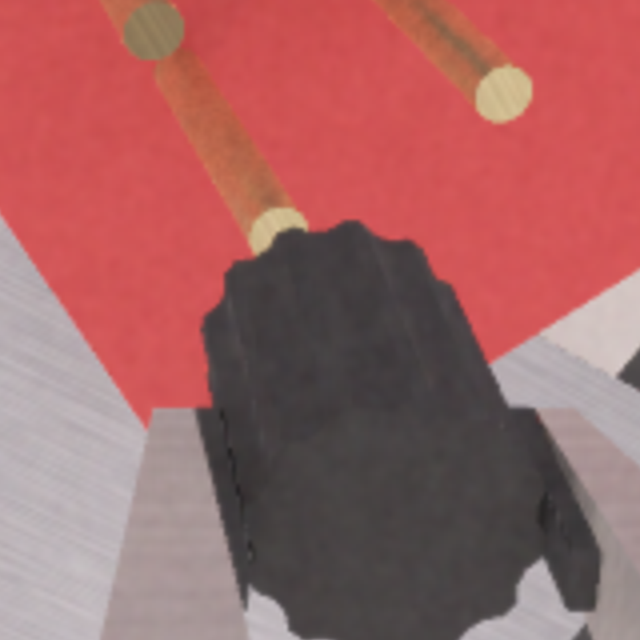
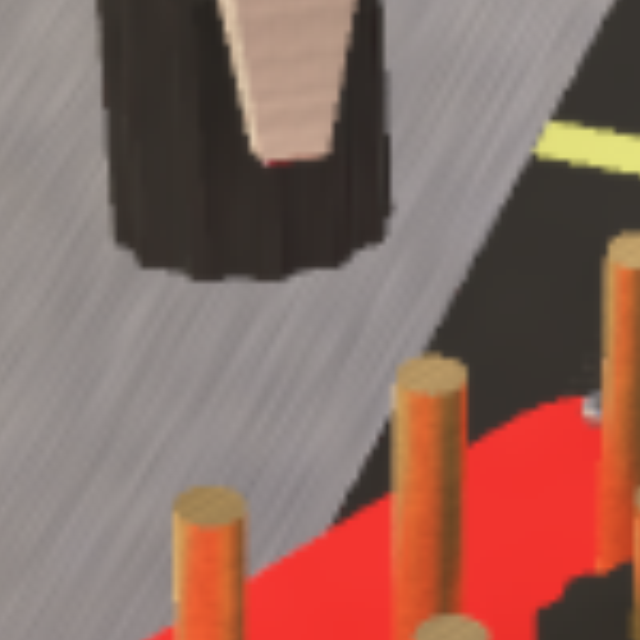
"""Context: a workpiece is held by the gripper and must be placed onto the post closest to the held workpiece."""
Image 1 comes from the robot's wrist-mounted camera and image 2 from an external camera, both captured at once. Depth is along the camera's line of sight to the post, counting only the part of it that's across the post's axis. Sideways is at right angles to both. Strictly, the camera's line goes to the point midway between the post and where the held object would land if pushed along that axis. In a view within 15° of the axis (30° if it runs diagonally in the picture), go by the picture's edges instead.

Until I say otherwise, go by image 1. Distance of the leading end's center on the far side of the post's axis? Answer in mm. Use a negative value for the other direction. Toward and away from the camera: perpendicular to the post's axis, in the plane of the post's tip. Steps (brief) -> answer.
Image 1: leading end at [330, 336], post at [278, 234]
Image 2: leading end at [252, 226], post at [210, 506]
Let g be the gap along the axis, d the offset away from image 1's camera, and s the offset to the right in image 1
s ≈ -0.7 mm
In image 1 it looks 8.7 mm out along the axis: 0.59 g + 0.81 d = 8.7
In image 2 it looks 21.0 mm out along the axis: 0.82 g - 0.4 d - 0.4 s = 21.0
Solving: g = 22.5 mm, d = -5.7 mm
So: -5.7

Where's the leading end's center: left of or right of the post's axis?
Left
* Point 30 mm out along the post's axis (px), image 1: [405, 440]
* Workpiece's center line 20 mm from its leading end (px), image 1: [388, 510]
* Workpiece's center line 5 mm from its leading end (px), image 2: [249, 164]
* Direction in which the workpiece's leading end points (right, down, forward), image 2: [0.08, 0.89, 0.45]
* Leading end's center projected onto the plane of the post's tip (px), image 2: [253, 472]
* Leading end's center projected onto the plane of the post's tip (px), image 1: [245, 195]

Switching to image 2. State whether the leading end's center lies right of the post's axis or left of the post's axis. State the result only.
Right

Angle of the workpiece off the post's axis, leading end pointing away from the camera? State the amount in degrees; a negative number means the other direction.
-9
